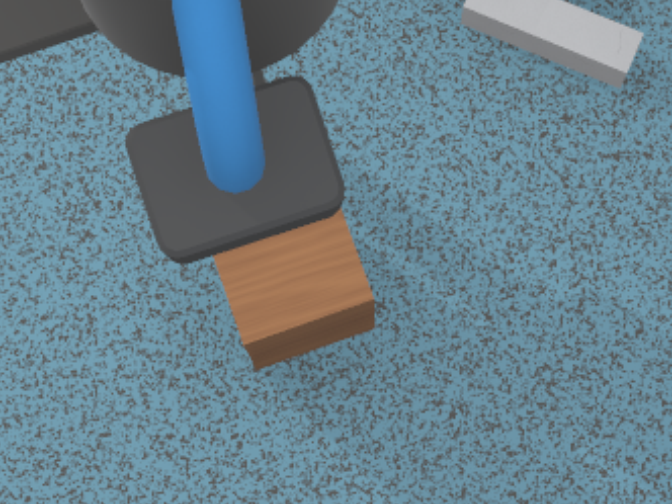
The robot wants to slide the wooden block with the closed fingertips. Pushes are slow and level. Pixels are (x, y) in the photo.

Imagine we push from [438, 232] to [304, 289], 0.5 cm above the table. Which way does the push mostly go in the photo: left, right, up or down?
left

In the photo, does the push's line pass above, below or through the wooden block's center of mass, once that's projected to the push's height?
Through it

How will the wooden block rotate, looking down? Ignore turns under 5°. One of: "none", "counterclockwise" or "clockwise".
none
